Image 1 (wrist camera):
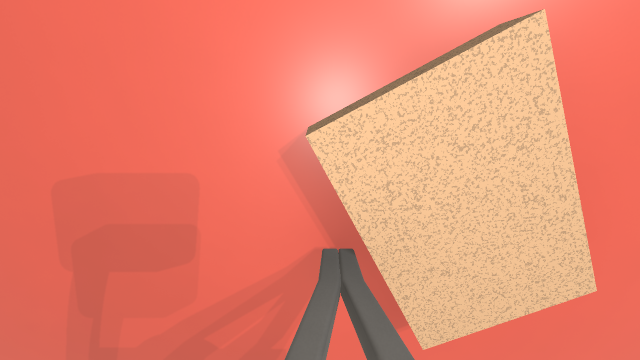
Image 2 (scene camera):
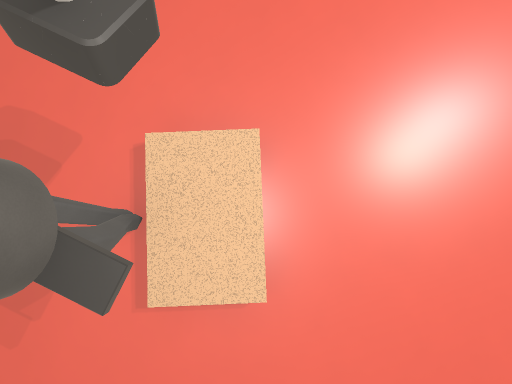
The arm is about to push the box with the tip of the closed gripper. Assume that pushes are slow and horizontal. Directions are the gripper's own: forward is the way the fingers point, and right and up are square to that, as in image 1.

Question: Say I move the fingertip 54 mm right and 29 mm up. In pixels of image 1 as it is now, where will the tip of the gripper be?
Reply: (447, 209)

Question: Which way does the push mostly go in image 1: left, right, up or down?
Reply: right

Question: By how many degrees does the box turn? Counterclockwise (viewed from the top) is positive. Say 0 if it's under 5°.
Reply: 0
